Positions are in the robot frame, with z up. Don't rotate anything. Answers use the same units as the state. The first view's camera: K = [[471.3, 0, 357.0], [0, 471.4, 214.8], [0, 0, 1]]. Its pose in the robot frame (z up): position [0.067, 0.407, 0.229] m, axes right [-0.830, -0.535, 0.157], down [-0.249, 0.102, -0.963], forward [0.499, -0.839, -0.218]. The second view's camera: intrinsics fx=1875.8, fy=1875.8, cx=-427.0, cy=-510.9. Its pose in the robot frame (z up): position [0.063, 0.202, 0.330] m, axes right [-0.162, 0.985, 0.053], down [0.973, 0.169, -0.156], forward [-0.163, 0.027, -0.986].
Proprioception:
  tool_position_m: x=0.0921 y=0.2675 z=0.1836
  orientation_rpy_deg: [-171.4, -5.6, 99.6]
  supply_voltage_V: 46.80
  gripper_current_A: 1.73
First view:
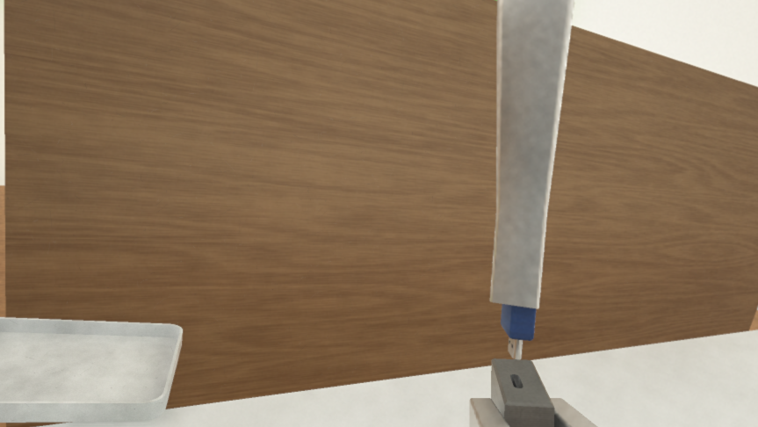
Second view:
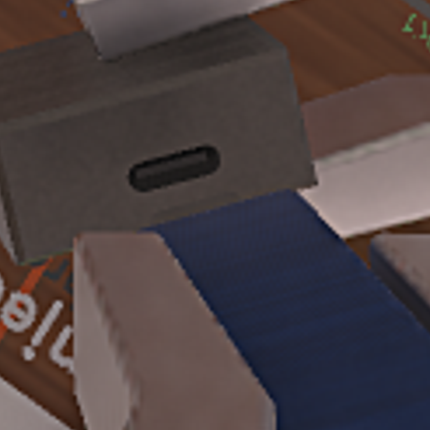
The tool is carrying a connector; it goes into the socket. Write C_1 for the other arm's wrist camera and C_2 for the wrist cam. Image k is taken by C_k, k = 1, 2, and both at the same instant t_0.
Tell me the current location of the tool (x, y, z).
x=0.0921 y=0.2675 z=0.1836
